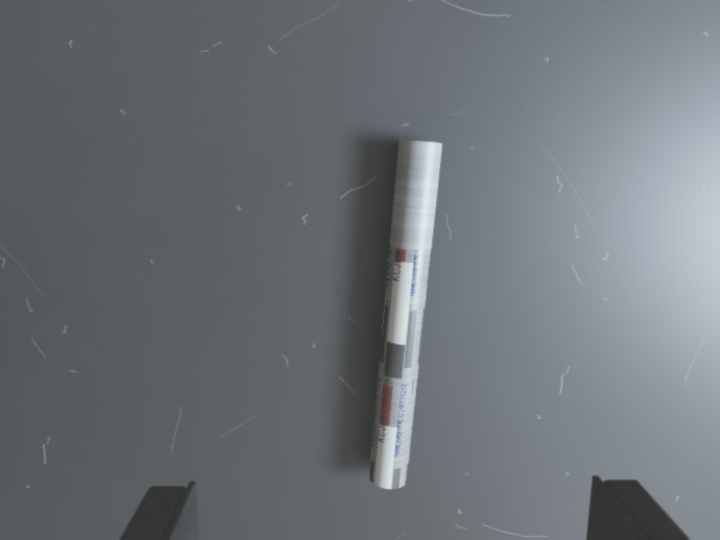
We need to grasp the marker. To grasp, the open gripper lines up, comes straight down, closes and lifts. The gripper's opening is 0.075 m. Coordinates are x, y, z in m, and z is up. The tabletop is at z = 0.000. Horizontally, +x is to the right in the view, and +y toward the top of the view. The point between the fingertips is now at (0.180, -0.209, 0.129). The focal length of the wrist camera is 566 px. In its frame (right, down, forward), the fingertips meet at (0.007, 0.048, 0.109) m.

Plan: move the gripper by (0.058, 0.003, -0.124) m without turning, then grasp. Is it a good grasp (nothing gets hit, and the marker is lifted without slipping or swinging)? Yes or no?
No
